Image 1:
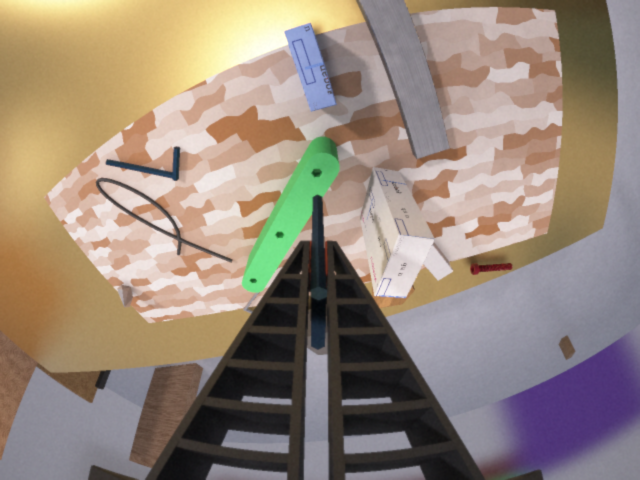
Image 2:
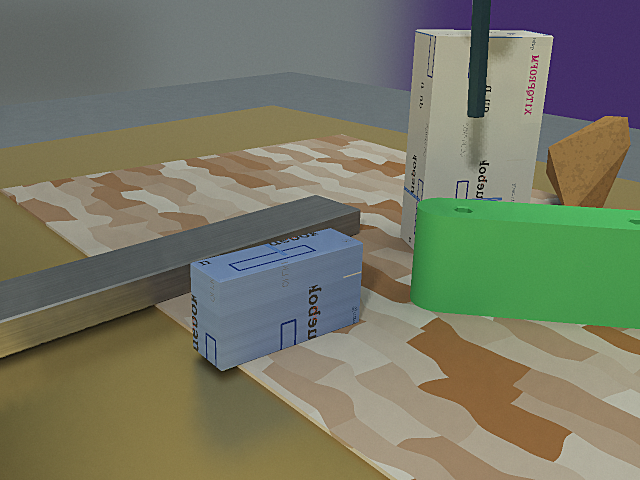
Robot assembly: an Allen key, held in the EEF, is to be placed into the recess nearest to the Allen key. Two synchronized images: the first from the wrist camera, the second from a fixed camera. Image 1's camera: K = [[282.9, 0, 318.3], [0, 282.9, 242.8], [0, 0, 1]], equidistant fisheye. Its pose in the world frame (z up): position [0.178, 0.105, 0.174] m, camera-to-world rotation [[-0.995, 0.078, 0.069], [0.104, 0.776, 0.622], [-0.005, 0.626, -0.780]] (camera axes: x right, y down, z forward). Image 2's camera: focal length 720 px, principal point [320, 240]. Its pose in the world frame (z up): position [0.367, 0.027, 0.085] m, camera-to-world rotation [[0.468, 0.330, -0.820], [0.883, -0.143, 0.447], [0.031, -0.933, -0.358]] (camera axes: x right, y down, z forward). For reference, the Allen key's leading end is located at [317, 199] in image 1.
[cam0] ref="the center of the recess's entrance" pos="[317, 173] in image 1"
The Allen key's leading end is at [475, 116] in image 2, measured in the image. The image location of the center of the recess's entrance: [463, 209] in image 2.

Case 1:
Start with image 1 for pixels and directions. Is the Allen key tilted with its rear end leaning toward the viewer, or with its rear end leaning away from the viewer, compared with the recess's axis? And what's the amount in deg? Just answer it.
Toward, 3°
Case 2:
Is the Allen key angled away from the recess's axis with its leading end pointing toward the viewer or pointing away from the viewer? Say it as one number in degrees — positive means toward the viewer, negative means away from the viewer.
-3
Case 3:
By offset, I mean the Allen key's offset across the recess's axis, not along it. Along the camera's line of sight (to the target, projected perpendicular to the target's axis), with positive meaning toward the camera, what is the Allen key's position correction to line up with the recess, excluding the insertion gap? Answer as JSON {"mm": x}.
{"mm": 1}
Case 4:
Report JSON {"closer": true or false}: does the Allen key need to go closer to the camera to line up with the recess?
{"closer": true}
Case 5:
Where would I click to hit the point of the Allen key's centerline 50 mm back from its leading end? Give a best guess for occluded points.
[318, 255]
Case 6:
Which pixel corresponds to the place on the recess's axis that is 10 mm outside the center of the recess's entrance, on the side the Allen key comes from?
[317, 180]
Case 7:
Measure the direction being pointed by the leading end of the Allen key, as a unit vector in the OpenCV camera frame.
[-0.01, -0.58, 0.81]
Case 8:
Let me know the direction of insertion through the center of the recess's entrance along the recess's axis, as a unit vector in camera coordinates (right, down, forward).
[0.01, -0.63, 0.78]
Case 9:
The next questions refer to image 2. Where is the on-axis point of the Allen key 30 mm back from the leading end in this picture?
[480, 19]
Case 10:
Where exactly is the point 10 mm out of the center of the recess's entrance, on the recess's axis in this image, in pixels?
[466, 180]
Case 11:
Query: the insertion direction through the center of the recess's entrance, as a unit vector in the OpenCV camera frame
[-0.03, 0.93, 0.36]
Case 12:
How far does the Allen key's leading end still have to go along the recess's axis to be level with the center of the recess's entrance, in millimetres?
31 mm
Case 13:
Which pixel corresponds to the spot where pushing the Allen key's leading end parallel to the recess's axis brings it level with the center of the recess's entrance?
[465, 208]
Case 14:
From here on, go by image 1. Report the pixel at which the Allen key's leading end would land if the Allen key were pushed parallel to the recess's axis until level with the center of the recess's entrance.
[317, 174]
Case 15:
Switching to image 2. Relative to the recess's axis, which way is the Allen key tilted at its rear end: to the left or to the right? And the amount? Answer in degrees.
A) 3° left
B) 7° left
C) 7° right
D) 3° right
A
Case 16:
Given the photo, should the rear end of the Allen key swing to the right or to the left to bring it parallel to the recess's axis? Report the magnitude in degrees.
Right, 3°
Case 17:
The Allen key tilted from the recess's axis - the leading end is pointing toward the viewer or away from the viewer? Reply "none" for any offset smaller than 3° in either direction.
none
